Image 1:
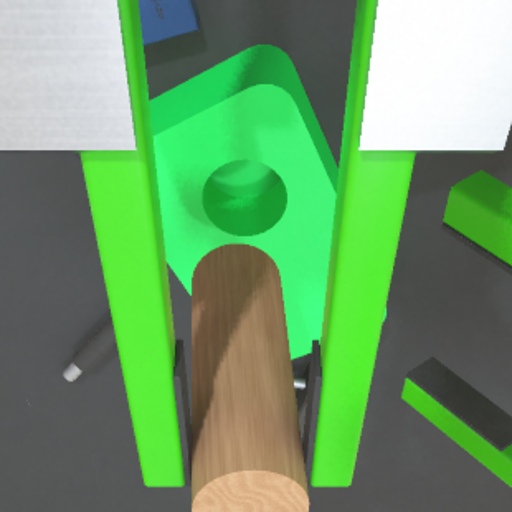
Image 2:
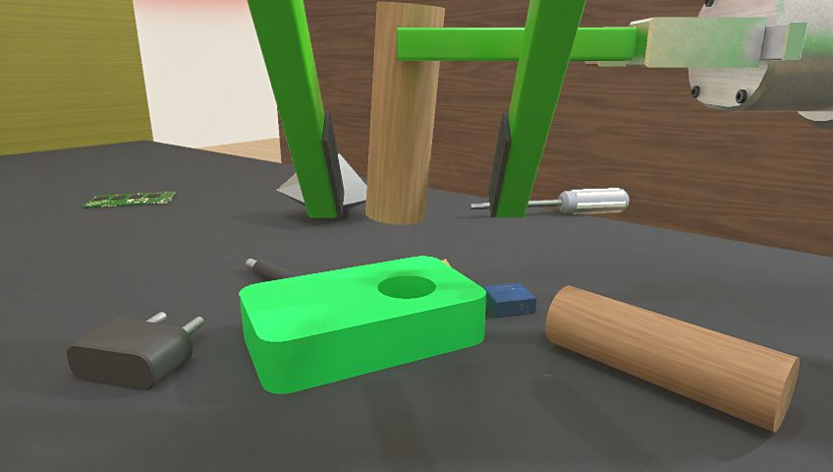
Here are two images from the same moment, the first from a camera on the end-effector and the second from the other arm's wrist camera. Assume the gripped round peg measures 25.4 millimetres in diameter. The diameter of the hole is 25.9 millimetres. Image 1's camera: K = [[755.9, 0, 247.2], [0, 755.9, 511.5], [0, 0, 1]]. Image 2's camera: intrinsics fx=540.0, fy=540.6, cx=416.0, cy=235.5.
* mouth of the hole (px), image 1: x=244, y=199
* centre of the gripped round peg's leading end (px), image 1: x=236, y=283
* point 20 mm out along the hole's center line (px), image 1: x=244, y=241
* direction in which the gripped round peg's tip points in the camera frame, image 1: [-0.05, -0.78, 0.62]
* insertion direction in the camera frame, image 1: [0.00, -0.83, 0.55]
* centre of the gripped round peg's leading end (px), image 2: x=395, y=214
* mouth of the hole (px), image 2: x=406, y=286
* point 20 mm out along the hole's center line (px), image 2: x=406, y=243
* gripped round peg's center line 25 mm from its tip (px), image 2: x=399, y=156
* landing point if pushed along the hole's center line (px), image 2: x=396, y=284
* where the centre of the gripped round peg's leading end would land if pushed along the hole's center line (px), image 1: x=237, y=213
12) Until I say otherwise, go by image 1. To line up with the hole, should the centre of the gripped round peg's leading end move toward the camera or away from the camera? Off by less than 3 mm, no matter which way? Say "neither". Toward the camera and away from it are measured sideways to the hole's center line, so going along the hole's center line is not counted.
toward
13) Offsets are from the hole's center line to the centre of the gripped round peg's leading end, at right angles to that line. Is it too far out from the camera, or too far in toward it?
Too far out from the camera, 4.8 mm.
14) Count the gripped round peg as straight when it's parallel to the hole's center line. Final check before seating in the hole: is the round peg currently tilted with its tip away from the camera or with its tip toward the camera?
It is tilted with its tip 5.1° away from the camera.
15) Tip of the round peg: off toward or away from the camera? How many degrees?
Away, 5.1°
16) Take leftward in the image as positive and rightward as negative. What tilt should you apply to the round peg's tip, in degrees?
-2.6°
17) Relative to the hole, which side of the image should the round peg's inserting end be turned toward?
Right
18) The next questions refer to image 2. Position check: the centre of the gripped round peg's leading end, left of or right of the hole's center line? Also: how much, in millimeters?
4.7 mm left
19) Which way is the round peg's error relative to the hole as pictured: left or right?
Left
